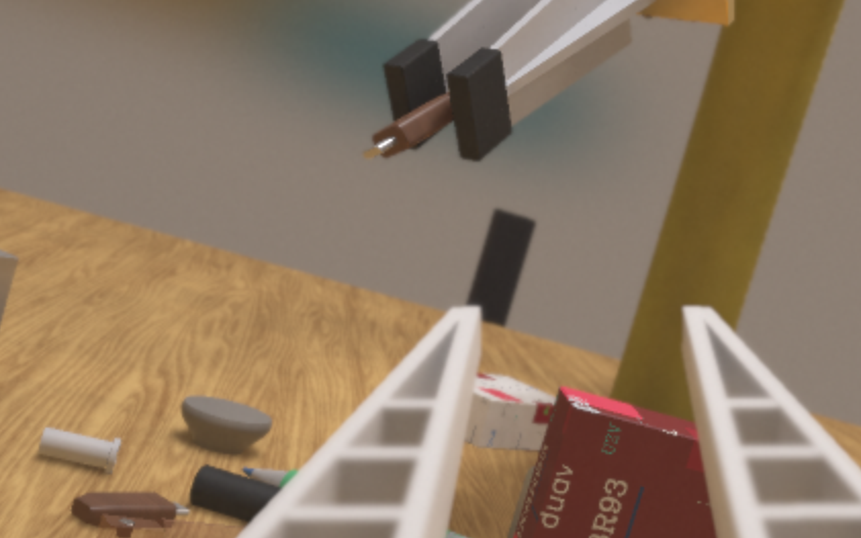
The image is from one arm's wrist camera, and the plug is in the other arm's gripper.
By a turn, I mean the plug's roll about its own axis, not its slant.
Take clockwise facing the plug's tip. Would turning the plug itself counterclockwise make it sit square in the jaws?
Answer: No
